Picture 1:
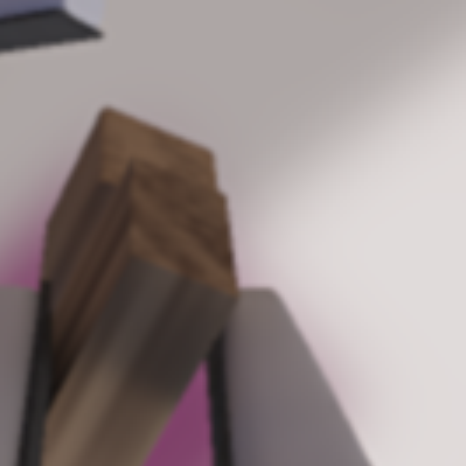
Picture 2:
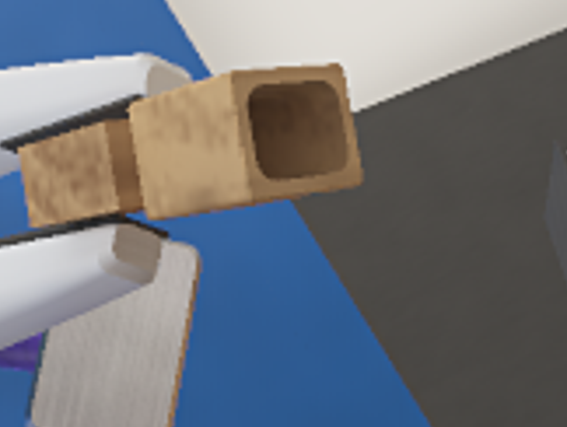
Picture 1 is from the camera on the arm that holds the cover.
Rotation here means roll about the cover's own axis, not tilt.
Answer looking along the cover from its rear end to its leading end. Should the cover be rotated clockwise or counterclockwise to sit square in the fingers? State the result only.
Counterclockwise
